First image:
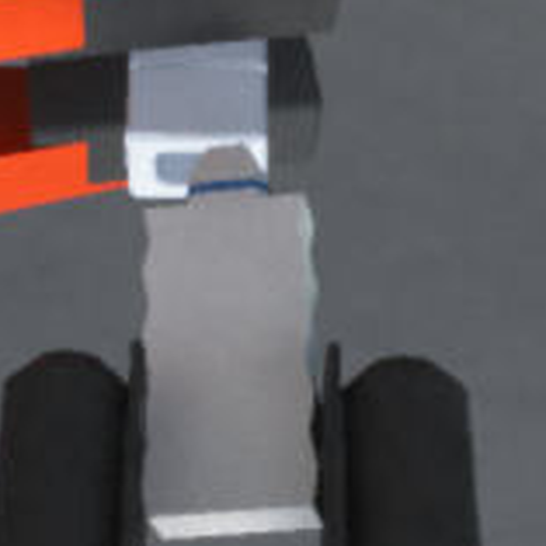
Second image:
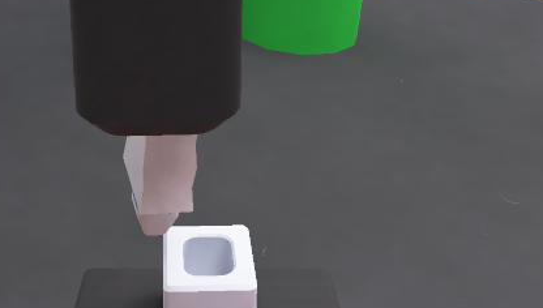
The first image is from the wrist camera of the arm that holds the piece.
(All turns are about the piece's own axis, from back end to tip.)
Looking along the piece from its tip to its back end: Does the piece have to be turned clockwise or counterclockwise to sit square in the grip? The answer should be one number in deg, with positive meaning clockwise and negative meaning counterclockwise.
-10
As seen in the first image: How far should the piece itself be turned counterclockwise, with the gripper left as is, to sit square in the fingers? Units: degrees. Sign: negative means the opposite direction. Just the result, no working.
-10
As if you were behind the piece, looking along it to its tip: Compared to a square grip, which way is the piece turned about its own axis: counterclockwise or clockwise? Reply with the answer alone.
Counterclockwise
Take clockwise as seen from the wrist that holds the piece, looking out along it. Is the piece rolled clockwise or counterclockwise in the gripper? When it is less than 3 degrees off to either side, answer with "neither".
Counterclockwise
